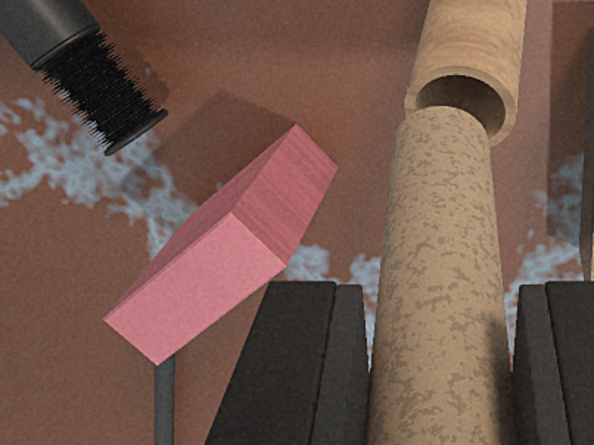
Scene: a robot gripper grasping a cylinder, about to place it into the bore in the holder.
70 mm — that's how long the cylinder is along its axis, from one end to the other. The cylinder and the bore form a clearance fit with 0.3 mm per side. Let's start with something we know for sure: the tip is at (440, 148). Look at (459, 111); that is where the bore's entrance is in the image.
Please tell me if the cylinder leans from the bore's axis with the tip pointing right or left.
Left

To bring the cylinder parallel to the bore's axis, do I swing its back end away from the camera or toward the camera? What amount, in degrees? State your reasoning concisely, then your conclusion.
If it were straight, the cylinder would be seen about 44° from end-on
It's seen about 33° from end-on
Its back end leans 44 - 33 = 11° toward the camera, so its tip points away from the camera
=> Away, 11°

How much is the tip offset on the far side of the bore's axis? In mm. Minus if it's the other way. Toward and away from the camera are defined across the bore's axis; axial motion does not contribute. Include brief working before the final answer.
Tip at (440, 148), bore at (459, 111)
Gap along the axis ≈ 13.3 mm
Pushed straight in, it lands at (451, 90)
Its miss has a component of 19.3 px toward the camera
Scale that way ≈ 4.89 px/mm
Offset = 19.3 / 4.89 = 3.9 mm
=> -3.9

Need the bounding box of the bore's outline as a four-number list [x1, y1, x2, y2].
[414, 74, 505, 145]

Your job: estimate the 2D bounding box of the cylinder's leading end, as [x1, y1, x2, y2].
[392, 106, 489, 187]

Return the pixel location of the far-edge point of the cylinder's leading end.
(434, 187)

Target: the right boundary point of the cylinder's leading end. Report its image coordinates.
(488, 154)

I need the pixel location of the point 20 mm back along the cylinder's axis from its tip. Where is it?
(440, 237)

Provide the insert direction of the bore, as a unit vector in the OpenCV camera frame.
[0.13, -0.71, 0.69]

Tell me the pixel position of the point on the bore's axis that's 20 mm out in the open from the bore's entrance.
(443, 202)

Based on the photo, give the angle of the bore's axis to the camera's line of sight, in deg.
41°

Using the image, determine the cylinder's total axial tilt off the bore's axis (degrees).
13°
